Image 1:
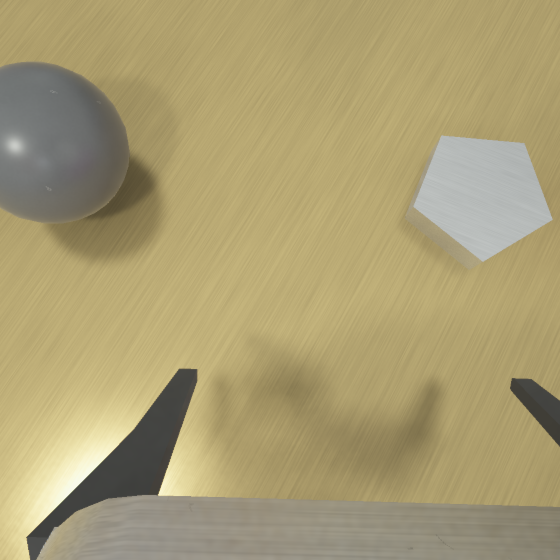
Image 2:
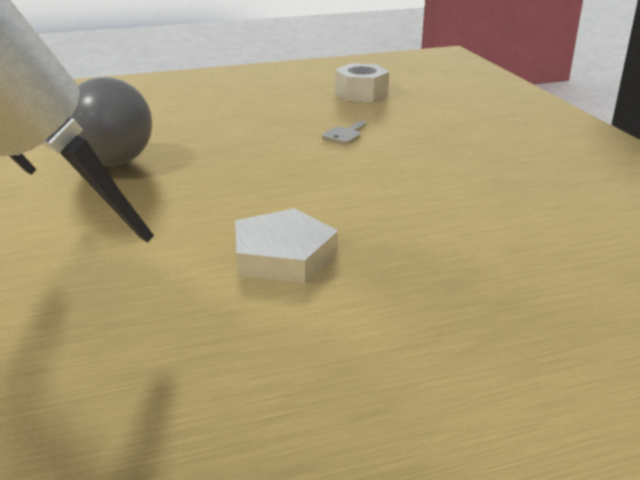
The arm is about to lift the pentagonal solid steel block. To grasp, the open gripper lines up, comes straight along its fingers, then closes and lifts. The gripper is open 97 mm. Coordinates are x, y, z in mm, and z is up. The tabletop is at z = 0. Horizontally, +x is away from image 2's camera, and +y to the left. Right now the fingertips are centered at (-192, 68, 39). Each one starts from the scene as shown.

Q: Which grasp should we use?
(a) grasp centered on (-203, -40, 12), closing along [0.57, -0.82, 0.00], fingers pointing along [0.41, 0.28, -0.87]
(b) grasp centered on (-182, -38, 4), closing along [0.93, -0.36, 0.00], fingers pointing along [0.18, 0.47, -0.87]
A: (b)

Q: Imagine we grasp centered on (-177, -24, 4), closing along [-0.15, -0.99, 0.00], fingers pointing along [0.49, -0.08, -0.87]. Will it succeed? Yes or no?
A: Yes

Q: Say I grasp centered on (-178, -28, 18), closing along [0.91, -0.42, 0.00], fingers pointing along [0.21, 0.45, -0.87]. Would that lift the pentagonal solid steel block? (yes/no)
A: no

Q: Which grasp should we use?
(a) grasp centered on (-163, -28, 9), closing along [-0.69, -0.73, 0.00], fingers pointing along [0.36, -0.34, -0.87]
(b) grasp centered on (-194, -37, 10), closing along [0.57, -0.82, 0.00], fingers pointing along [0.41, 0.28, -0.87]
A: (a)

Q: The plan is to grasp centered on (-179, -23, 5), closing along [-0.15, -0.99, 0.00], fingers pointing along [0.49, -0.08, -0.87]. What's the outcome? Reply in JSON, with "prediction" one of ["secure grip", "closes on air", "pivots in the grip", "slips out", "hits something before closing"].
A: {"prediction": "secure grip"}

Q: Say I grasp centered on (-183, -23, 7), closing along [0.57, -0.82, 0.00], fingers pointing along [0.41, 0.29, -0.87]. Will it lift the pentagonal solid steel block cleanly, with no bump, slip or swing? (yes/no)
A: yes

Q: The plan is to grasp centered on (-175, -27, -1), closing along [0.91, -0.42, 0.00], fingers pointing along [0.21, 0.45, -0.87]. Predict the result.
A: A finger hits the table on the way in.

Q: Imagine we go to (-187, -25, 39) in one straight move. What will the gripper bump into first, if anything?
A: Nothing

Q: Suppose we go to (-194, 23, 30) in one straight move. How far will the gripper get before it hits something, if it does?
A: All the way
